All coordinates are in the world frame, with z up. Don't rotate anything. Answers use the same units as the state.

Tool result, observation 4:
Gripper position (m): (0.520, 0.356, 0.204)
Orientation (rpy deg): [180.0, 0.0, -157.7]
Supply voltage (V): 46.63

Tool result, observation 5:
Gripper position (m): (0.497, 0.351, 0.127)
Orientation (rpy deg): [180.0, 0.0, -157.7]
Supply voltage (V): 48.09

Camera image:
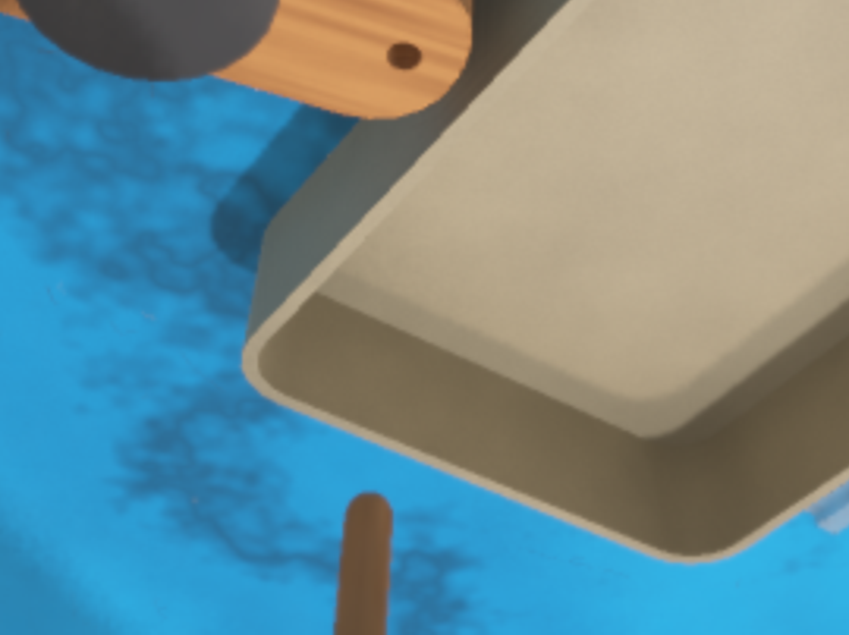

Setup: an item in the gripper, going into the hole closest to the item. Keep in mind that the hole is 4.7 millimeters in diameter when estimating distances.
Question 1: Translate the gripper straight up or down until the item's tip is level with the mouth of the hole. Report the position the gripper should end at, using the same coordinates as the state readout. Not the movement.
(0.497, 0.351, 0.065)
